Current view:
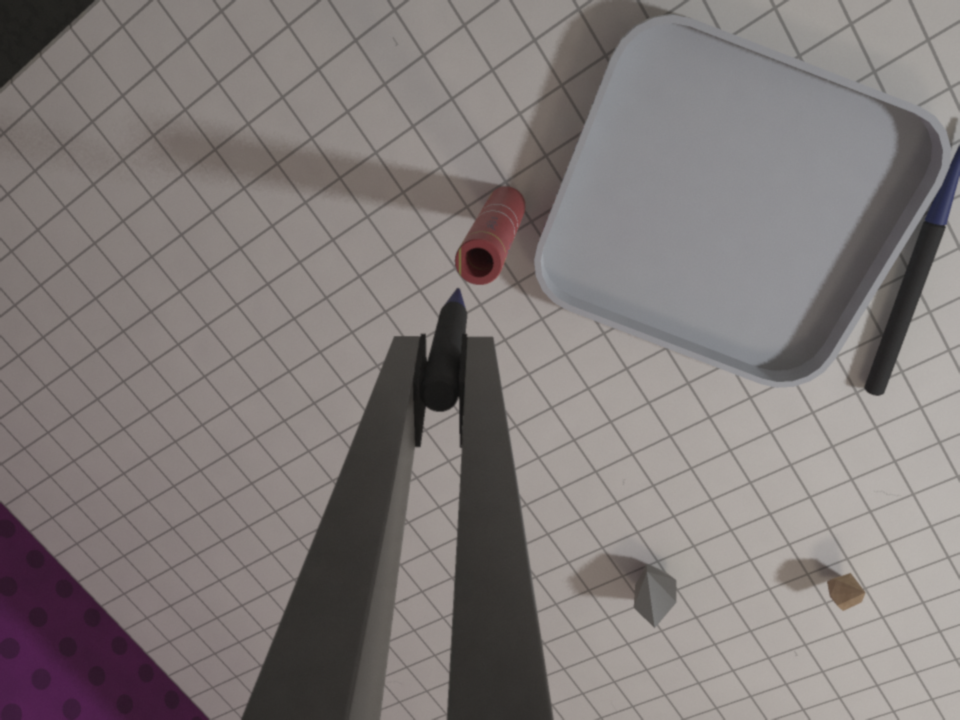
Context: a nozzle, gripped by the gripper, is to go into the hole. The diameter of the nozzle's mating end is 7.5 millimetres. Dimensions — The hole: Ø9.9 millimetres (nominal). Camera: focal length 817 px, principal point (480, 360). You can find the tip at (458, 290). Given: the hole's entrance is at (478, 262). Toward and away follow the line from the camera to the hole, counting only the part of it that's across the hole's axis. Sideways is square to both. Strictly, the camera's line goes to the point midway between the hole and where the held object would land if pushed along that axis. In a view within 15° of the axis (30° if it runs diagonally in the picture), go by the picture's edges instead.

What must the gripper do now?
Tilt the nozzle's rear end 3° to the left and 11° further from the camera, pivoting on its tip. Move the nozzle 1.8 mm to the right and 11.3 mm nearer to the camera. Then guide it straight in.
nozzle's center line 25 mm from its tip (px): (455, 306)
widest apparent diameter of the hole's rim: 31 px
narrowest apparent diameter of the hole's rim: 29 px
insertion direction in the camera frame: [0.15, -0.41, 0.90]
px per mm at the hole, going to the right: 3.2
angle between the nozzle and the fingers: 12°
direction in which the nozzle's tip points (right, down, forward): [0.01, -0.27, 0.96]
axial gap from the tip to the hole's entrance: 0.3 mm
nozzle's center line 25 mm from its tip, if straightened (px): (443, 318)
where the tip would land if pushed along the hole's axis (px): (458, 289)
